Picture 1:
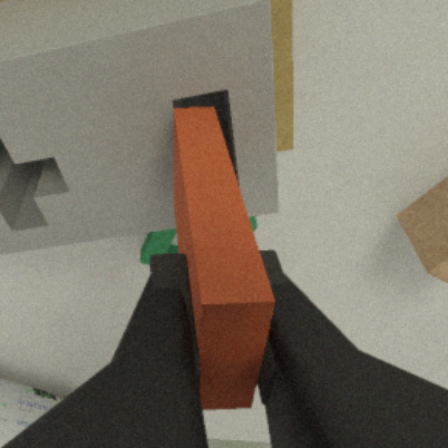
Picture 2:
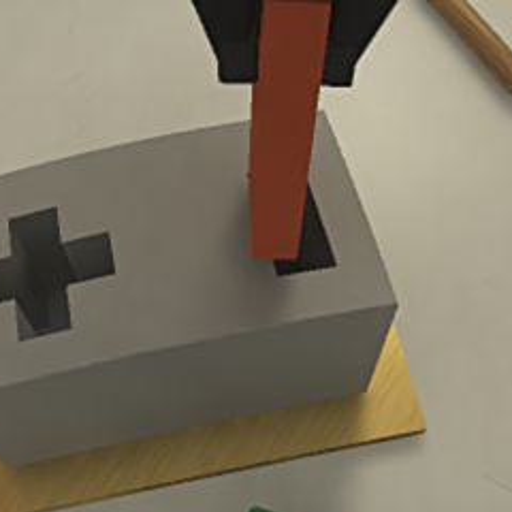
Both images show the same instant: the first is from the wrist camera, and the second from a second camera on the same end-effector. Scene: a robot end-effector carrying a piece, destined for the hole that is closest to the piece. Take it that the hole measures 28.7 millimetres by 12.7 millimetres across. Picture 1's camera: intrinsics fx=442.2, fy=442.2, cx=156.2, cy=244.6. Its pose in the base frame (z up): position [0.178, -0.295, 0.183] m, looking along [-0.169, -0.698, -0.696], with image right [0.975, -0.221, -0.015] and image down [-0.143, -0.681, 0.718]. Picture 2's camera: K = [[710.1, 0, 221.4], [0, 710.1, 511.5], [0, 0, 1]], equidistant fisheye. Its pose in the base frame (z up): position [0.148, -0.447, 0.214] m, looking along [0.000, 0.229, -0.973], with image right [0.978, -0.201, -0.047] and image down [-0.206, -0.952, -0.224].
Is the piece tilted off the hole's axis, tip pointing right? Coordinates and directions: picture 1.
No
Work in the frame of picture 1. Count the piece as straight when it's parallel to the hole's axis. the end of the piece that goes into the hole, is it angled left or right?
left
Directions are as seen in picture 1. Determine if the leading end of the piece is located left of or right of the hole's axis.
Left
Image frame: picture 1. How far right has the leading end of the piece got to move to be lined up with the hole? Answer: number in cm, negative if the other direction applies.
0.42
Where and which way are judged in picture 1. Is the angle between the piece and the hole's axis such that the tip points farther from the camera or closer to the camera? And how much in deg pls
Farther, 5.2°
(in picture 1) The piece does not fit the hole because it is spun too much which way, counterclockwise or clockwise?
clockwise
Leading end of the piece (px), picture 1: (192,157)
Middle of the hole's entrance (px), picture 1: (208,148)
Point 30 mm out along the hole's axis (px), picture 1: (218,233)
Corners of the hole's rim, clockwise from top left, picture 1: (171,100), (228,88), (239,189), (192,196)
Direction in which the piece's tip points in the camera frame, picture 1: [-0.03, -0.65, 0.76]
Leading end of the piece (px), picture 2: (271,213)
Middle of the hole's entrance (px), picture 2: (290,217)
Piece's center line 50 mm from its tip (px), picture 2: (288,10)
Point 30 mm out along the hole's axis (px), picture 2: (296,120)
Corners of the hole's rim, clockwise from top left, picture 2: (246,172), (302,163), (337,266), (277,277)
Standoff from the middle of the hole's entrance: 0.25 cm
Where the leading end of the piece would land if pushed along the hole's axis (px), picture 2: (271,220)
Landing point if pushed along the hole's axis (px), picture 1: (191,151)
